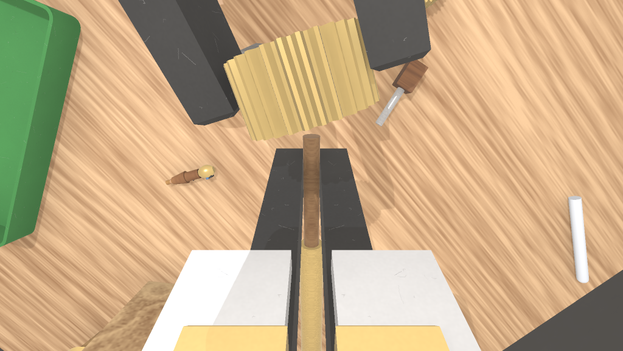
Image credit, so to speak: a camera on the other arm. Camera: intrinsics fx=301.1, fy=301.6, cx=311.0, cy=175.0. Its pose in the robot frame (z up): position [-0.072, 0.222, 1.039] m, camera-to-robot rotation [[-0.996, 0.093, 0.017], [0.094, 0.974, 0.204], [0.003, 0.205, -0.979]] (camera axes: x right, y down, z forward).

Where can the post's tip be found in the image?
[311, 136]

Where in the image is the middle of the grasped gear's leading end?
[314, 117]

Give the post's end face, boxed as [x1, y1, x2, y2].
[302, 133, 320, 138]

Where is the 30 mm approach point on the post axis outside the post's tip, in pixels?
[311, 54]

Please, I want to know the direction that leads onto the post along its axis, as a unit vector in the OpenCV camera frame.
[0.00, 0.92, 0.39]

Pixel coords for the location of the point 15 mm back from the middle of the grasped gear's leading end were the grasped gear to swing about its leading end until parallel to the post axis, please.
[314, 51]

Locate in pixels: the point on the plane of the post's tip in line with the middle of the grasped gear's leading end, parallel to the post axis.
[313, 177]

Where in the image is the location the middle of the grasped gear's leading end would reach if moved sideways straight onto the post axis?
[311, 94]

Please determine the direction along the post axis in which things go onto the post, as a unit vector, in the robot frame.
[0.09, 0.98, -0.19]

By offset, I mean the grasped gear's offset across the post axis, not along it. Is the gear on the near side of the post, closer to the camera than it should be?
Yes

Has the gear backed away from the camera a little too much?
No

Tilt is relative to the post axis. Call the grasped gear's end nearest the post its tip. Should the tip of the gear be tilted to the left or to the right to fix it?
The tip should be tilted to the left.

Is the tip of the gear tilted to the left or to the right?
The tip is tilted to the right.

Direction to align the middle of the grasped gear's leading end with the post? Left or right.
Left

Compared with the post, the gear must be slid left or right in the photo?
Left

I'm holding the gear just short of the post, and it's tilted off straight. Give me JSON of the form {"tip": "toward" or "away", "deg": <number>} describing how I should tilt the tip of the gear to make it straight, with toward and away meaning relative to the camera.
{"tip": "away", "deg": 5}

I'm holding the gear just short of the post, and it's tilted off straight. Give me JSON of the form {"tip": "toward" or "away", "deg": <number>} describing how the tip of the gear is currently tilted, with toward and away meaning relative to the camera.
{"tip": "toward", "deg": 5}
